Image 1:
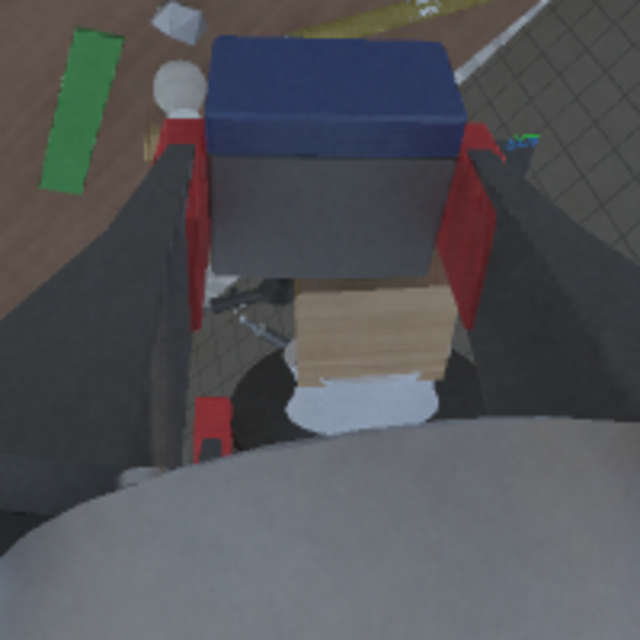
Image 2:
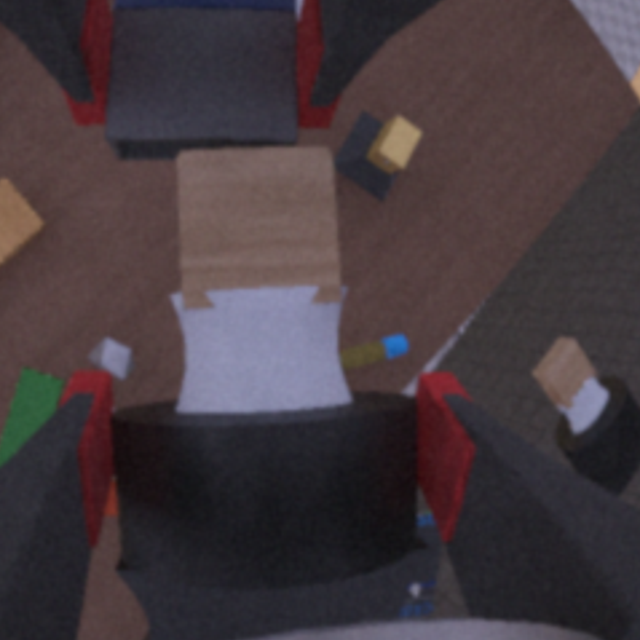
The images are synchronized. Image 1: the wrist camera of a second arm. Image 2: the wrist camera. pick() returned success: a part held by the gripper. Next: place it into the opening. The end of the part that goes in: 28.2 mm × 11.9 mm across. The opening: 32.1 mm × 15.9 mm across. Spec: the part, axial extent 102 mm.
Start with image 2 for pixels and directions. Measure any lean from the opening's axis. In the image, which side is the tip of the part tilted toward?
Left
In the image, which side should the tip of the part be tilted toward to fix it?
Right
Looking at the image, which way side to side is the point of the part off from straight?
Left
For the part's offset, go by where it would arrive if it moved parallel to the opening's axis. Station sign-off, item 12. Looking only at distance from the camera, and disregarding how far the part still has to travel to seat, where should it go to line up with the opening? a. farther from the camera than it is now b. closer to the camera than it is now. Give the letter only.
a
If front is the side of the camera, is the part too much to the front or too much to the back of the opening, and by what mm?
Too much to the front, 4.9 mm.
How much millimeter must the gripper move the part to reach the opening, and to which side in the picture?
9.9 mm to the left
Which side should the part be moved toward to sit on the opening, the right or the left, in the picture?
left
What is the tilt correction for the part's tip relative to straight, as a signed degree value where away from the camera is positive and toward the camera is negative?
-2°
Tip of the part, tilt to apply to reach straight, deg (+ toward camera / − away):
2°
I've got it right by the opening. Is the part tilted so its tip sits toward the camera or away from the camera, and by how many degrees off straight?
Tip away from the camera, 2°
